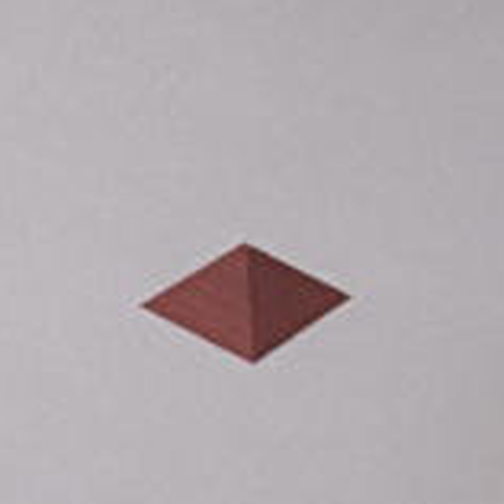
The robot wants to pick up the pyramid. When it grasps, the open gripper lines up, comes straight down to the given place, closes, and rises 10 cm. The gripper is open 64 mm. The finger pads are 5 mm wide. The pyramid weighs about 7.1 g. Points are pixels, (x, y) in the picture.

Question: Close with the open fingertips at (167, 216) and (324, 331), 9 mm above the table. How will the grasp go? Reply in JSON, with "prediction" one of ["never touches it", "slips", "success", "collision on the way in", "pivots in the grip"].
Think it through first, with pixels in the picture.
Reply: Way in: clear.
The fingers overlap it by 7 mm from their tips.
They meet a corner or a slope.
That's too steep for friction to hold.
Answer: {"prediction": "slips"}
